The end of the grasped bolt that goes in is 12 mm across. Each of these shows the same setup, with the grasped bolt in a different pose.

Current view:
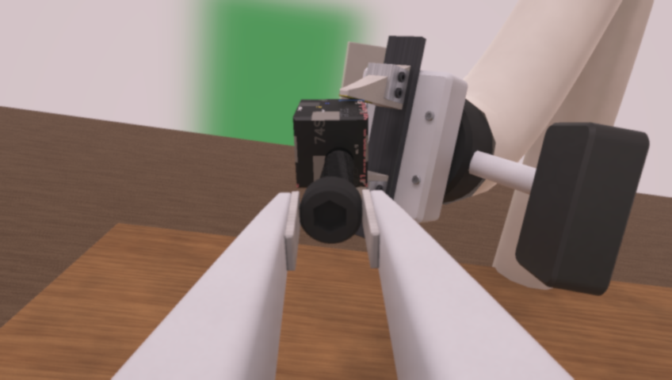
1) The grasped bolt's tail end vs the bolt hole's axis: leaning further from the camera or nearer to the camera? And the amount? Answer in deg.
Nearer, 1°
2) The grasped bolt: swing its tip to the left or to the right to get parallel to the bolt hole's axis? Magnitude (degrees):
Left, 3°
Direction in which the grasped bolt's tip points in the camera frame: [0.06, -0.36, 0.93]

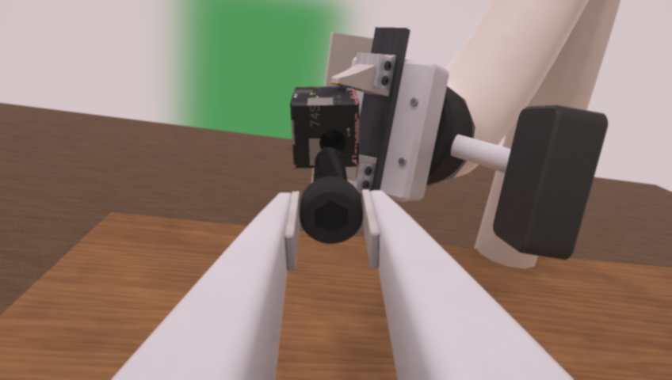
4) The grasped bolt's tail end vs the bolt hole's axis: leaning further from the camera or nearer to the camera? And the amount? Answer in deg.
0°
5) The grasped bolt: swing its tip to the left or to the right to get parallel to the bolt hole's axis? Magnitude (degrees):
0°
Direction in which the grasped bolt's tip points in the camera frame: [-0.03, -0.39, 0.92]

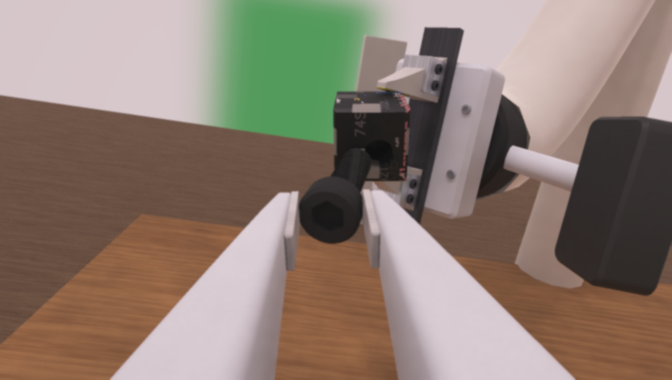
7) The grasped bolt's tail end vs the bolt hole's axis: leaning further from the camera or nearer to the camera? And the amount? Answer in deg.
Nearer, 1°
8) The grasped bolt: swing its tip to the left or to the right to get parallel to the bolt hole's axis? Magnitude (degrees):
Left, 10°
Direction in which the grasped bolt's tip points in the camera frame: [0.21, -0.38, 0.90]

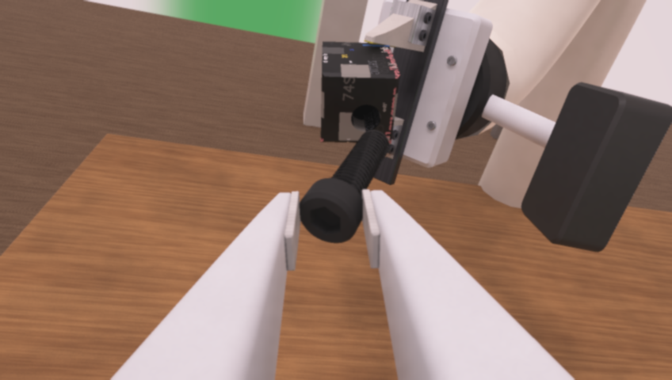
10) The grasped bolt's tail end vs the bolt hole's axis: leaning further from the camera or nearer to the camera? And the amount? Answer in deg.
Nearer, 5°
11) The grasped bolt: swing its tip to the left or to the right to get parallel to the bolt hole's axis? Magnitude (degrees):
Left, 22°
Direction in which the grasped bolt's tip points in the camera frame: [0.36, -0.55, 0.76]

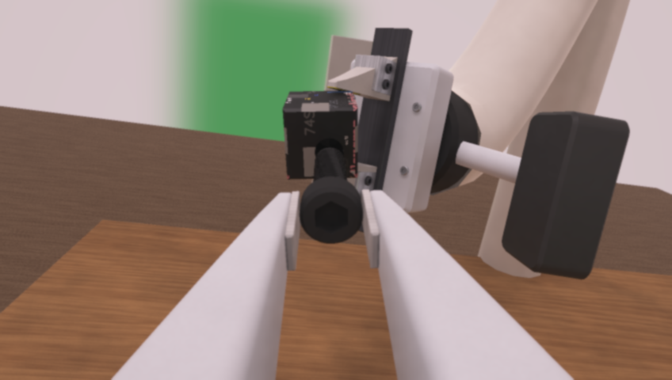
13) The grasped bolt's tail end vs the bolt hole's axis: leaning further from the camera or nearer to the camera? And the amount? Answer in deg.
0°
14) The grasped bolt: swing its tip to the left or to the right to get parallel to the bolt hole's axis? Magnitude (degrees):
0°
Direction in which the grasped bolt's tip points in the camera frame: [-0.03, -0.39, 0.92]

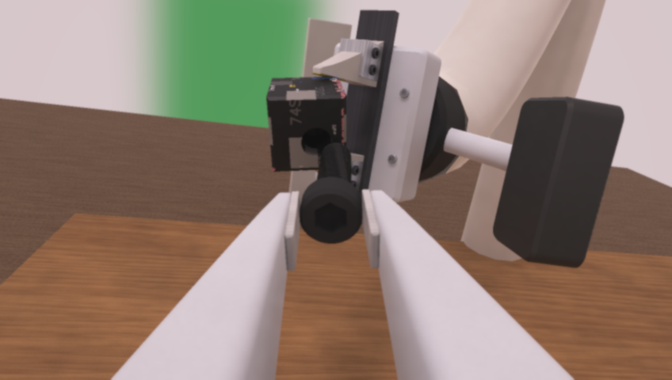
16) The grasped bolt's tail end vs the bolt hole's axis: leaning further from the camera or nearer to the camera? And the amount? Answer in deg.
0°
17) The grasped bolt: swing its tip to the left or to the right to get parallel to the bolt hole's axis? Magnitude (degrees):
Left, 6°
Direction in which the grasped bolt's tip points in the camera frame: [0.03, -0.44, 0.90]

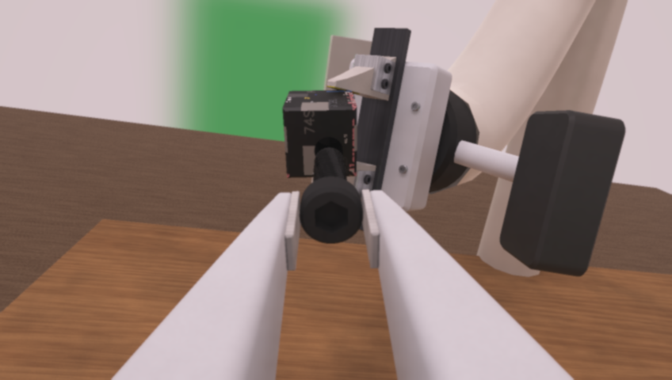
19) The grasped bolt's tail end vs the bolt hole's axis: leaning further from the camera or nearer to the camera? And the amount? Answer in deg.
0°
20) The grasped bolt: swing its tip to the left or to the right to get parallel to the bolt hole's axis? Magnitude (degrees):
0°
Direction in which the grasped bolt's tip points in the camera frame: [-0.03, -0.39, 0.92]
